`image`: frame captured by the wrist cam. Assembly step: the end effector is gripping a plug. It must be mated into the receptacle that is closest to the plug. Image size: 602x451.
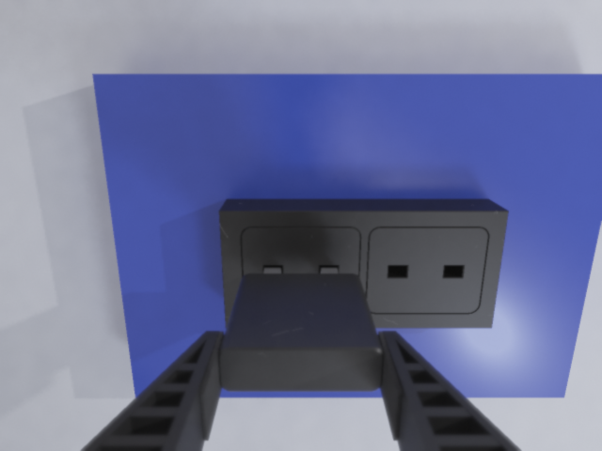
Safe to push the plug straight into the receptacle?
Yes. It's lined up and straight, so guide it straight in.
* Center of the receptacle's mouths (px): (300, 271)
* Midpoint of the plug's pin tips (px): (300, 272)
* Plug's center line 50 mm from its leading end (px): (300, 342)
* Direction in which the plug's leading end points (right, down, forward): [0.00, -0.30, 0.95]
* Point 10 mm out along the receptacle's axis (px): (300, 282)
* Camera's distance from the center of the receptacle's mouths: 17.7 cm
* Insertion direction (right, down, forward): [0.00, -0.30, 0.95]
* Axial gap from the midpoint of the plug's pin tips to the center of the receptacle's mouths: 1.2 mm
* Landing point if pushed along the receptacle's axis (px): (300, 271)
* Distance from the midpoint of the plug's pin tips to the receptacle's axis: 0.3 mm
